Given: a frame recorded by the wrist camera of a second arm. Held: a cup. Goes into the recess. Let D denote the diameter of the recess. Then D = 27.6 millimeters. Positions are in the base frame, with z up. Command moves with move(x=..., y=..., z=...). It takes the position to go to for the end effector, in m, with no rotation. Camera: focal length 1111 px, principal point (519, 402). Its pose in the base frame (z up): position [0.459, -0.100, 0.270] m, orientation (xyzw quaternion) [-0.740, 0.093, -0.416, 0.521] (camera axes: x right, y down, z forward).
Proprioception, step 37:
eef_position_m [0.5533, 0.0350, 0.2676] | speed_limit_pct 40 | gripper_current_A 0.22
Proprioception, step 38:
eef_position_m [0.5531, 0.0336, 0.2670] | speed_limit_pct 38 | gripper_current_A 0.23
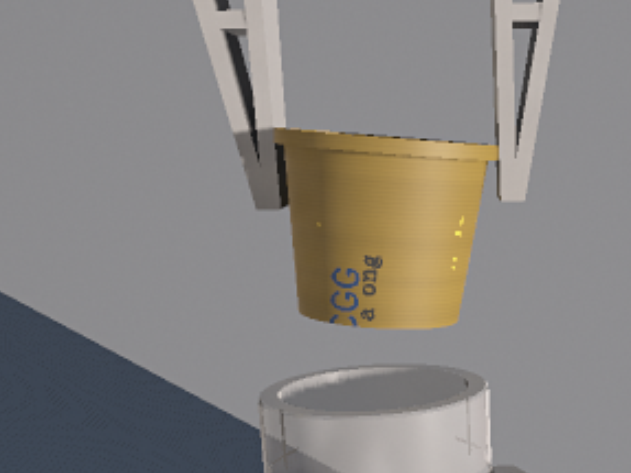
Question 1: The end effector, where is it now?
[0.5531, 0.0336, 0.2670]
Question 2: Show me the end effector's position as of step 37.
[0.5533, 0.0350, 0.2676]
